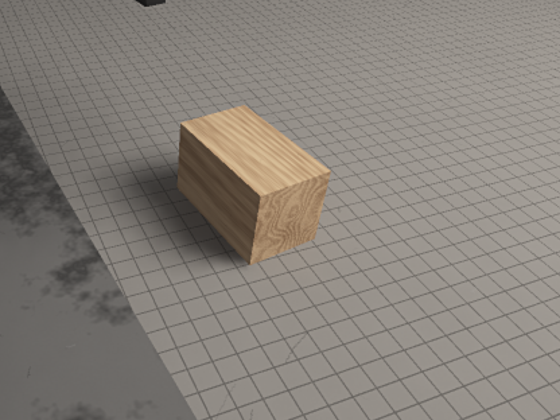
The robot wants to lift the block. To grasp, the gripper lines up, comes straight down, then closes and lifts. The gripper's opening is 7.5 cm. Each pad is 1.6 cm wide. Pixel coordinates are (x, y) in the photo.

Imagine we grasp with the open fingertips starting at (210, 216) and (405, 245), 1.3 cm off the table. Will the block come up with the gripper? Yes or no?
No
